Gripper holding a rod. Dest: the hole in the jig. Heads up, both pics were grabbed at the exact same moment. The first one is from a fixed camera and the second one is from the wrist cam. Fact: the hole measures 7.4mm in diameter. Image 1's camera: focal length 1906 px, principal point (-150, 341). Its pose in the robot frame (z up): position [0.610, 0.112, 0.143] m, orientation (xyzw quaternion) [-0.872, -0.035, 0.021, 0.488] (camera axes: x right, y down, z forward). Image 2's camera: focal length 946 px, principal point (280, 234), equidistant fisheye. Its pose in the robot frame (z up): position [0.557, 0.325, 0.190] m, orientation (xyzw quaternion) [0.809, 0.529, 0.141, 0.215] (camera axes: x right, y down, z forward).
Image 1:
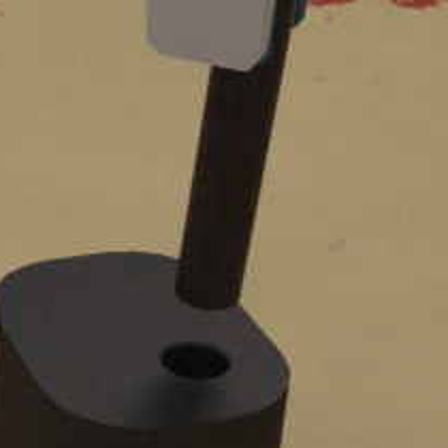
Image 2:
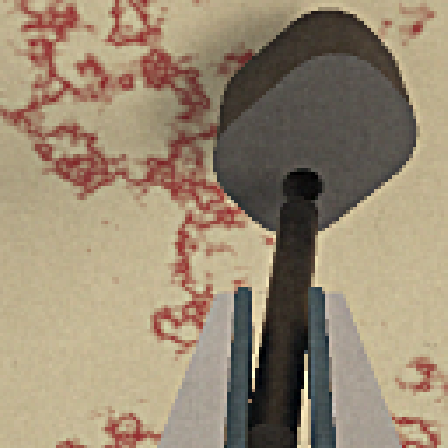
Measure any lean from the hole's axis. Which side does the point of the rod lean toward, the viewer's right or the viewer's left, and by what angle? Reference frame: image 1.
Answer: The viewer's left, 3°

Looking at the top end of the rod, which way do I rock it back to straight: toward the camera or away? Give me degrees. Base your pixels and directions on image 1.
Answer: Away from the camera, 6°

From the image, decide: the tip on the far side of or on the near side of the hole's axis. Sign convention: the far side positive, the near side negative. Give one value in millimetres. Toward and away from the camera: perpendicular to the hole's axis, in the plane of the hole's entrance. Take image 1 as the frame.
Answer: -0.9

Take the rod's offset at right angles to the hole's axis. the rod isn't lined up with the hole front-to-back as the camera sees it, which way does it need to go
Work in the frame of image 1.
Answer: back, away from the camera
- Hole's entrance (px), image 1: (195, 359)
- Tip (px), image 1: (207, 290)
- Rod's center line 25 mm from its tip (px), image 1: (242, 92)
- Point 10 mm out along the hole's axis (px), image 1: (203, 282)
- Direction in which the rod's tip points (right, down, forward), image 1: [-0.03, 0.79, 0.61]
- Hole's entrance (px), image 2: (302, 187)
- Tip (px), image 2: (299, 214)
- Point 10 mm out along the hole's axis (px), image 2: (303, 212)
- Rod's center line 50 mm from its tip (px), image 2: (275, 409)
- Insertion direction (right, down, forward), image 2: [0.00, -0.50, 0.87]
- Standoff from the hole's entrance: 9.5 mm
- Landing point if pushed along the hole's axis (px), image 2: (298, 190)
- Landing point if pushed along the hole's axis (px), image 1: (199, 364)
